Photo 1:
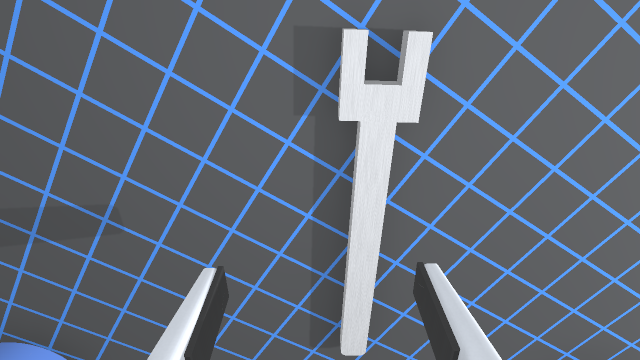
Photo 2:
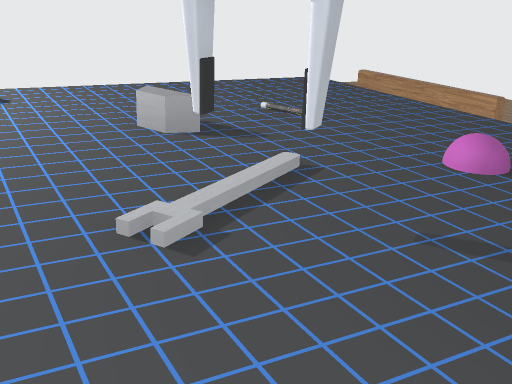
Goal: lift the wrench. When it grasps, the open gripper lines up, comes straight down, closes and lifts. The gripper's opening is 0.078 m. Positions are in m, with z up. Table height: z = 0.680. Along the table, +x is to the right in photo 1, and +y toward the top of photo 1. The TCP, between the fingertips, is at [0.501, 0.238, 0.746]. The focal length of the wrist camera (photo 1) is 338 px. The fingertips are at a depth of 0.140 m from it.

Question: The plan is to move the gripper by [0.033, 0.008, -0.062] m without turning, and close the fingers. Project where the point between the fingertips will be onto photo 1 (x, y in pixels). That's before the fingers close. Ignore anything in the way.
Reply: [376, 191]

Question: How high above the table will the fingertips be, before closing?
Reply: 0.004 m

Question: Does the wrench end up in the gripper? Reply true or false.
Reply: true

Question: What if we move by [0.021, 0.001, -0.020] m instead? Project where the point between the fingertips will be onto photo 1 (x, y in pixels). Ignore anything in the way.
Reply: [363, 246]

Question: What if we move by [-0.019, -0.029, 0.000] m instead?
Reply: [279, 329]

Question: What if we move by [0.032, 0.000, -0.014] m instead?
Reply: [391, 256]

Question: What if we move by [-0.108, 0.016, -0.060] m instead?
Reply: [122, 182]

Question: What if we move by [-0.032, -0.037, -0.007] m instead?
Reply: [254, 327]

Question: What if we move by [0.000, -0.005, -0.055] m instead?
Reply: [319, 218]

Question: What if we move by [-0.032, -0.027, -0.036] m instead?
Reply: [261, 270]
